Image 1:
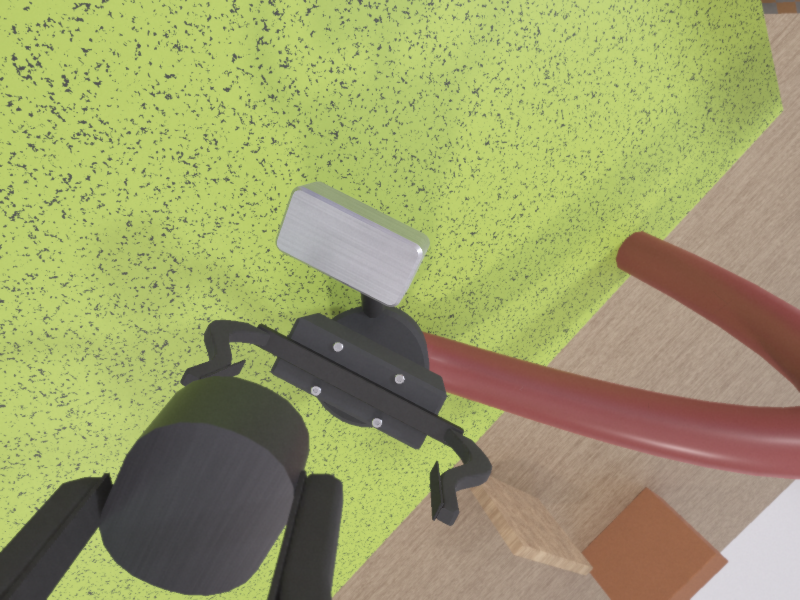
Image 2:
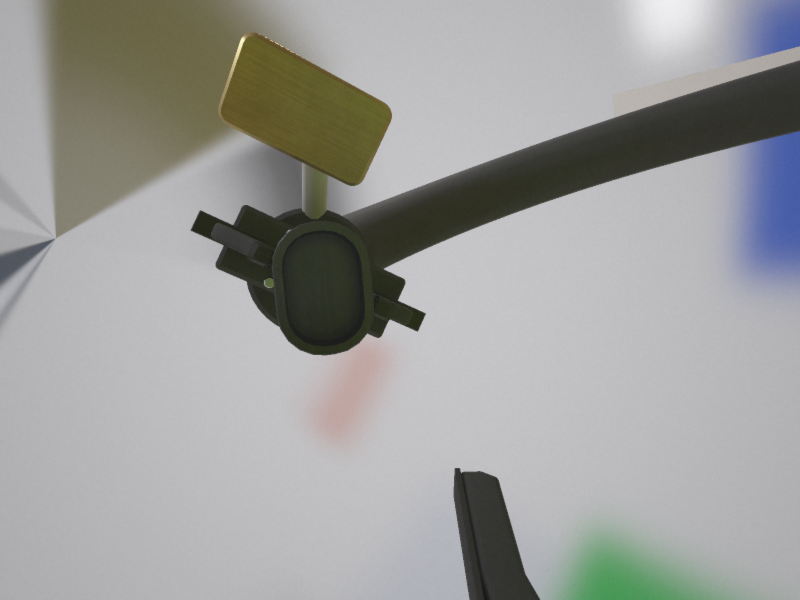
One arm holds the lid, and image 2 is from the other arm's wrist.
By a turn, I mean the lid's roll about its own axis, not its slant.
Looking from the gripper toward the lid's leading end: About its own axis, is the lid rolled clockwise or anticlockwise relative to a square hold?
Clockwise
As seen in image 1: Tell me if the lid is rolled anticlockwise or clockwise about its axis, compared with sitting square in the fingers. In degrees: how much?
Clockwise, 30°
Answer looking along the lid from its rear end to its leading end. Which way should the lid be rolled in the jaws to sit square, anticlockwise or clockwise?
Anticlockwise
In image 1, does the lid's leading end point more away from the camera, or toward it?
Away
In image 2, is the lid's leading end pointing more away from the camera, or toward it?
Toward
